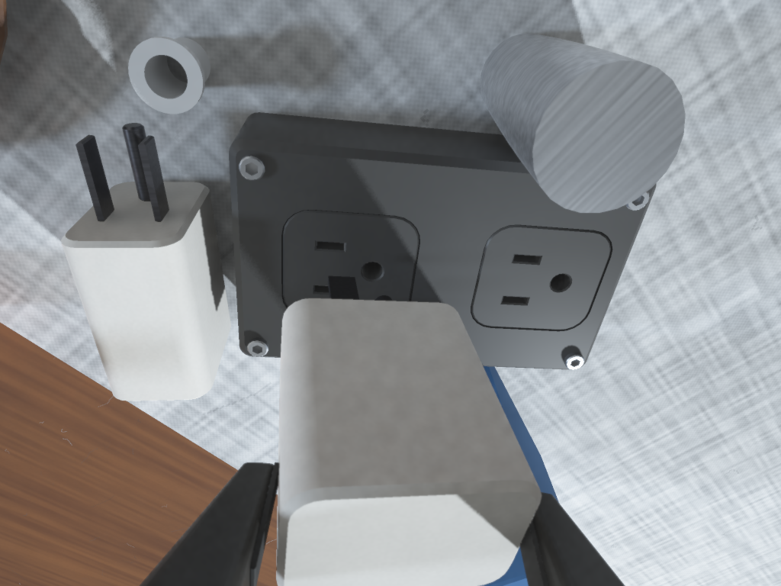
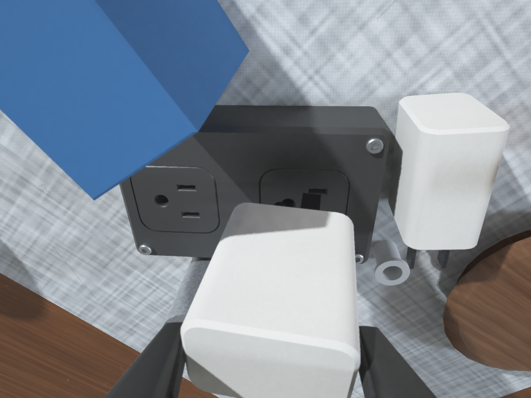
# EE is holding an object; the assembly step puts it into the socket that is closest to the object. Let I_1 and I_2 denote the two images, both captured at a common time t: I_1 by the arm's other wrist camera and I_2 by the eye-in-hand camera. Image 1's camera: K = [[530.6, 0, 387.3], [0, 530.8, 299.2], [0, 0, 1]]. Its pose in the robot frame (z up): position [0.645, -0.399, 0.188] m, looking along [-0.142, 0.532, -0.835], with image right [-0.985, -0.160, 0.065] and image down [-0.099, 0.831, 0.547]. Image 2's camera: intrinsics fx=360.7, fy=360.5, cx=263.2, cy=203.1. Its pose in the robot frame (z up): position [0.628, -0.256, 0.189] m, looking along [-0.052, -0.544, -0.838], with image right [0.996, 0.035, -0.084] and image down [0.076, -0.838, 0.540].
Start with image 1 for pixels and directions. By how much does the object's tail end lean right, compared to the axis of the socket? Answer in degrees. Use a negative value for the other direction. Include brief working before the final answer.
Tip at (359, 301)
50 mm back along its center line: (392, 465)
If it were straight, that would be at (365, 466)
The difference has a component of 27.1 px right
At about 5.97 px/mm, that's 27.1 / 5.97 = 4.5 mm
Its tail end leans asin(4.5 / 50) = 5° that way, so its tip points left
Answer: +5
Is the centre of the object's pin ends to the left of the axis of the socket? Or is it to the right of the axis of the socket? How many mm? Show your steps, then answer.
Tip at (359, 301), socket at (349, 270)
Gap along the axis ≈ 8.2 mm
Pushed straight in, it lands at (358, 283)
Its miss has a component of 9.0 px right
Scale that way ≈ 3.91 px/mm
Offset = 9.0 / 3.91 = 2.3 mm
Answer: 2.3 mm right
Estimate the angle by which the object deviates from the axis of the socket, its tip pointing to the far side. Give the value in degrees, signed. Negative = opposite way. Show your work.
Tip at (359, 301)
50 mm back along its center line: (392, 465)
If it were straight, that would be at (365, 466)
The difference has a component of 1.8 px to the far side
At about 3.98 px/mm, that's 1.8 / 3.98 = 0.5 mm
Its tail end leans asin(0.5 / 50) = 1° that way, so its tip points to the near side
Answer: -1
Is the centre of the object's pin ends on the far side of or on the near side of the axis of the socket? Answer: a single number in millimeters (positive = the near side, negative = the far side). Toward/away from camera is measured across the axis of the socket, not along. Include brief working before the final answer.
Image 1: tip at (359, 301), socket at (349, 270)
Image 2: tip at (296, 208), socket at (302, 205)
Let g be the gap along the axis, d the offset away from image 1's camera, and s the offset to the right in image 1
s ≈ 2.3 mm
In image 1 it looks 7.7 mm out along the axis: 0.5 g + 0.87 d - 0.01 s = 7.7
In image 2 it looks 1.1 mm out along the axis: 0.54 g - 0.84 d + 0.04 s = 1.1
Solving: g = 8.3 mm, d = 4.1 mm
Answer: -4.1
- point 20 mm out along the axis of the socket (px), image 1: (349, 315)
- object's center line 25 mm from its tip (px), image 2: (287, 253)
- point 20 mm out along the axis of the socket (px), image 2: (303, 237)
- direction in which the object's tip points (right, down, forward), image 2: [0.17, -0.53, 0.83]
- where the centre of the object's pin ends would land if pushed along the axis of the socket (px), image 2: (296, 196)
